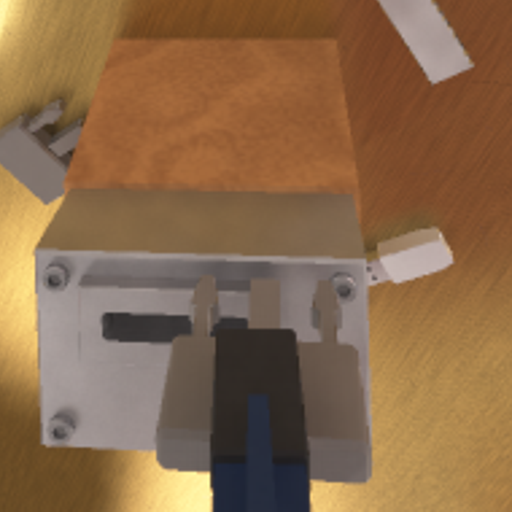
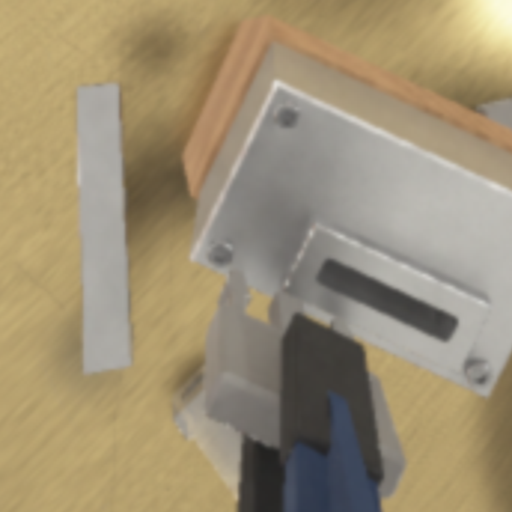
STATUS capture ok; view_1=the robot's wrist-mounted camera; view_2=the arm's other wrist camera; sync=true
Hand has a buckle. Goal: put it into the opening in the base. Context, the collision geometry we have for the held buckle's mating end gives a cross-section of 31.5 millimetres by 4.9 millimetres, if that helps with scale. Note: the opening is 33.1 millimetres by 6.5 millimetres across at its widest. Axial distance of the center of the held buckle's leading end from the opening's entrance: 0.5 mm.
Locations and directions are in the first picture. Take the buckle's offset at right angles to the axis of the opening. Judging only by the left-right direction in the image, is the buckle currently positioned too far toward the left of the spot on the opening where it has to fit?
No
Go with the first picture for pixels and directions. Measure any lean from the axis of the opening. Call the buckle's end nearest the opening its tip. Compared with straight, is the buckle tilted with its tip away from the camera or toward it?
It's tilted with its tip toward the camera.
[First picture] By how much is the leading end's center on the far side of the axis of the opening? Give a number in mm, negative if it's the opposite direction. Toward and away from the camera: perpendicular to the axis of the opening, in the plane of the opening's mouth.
-13.2
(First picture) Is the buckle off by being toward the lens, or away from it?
Toward the lens, 13.2 mm.
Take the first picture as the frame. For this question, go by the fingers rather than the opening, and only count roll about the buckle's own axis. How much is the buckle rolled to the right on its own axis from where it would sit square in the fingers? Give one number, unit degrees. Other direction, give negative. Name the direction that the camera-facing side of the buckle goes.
0
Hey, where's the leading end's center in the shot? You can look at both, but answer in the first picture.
(265, 287)
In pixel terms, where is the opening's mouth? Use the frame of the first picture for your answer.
(175, 329)
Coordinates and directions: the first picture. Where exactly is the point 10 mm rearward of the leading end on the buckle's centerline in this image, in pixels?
(264, 325)
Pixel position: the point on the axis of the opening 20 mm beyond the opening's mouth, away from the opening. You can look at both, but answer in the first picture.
(159, 403)
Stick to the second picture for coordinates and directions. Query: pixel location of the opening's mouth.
(387, 300)
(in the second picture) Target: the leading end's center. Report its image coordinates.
(284, 304)
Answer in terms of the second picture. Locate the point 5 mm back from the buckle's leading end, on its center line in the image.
(287, 318)
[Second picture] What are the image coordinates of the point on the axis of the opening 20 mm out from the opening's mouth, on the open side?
(407, 373)
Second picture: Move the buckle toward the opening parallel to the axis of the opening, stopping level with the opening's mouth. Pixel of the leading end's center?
(284, 302)
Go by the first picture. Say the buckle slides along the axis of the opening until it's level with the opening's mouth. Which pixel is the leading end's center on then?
(265, 286)
